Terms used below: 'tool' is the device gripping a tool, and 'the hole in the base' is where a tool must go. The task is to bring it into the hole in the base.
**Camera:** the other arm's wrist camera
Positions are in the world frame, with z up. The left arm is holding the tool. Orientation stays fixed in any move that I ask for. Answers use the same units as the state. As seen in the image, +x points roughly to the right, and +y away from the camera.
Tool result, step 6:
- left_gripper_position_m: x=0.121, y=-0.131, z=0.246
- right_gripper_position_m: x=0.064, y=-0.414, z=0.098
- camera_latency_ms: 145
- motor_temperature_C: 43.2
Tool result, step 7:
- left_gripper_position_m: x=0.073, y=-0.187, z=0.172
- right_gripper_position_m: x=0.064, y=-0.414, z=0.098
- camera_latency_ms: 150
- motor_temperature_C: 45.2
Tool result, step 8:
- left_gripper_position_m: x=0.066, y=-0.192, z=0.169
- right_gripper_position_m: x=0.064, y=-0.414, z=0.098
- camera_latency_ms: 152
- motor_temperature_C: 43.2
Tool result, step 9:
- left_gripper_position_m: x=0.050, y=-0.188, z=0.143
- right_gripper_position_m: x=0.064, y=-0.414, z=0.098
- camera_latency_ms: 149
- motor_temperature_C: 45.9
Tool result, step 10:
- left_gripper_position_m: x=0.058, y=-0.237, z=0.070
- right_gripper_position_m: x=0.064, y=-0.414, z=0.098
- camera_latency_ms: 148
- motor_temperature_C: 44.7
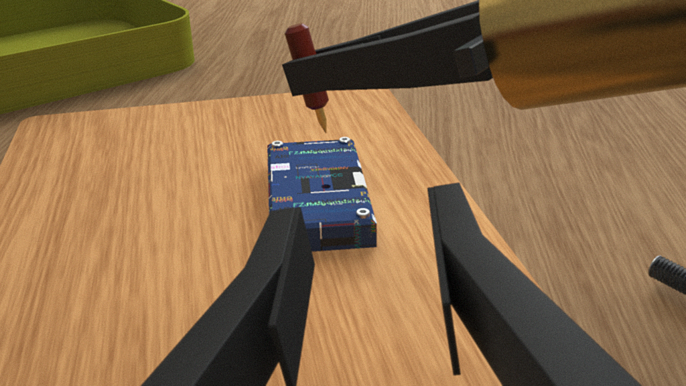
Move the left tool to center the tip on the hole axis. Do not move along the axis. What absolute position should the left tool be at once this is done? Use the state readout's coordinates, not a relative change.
x=0.057, y=-0.235, z=0.070

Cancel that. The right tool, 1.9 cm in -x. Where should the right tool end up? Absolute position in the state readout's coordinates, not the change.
x=0.045, y=-0.414, z=0.098
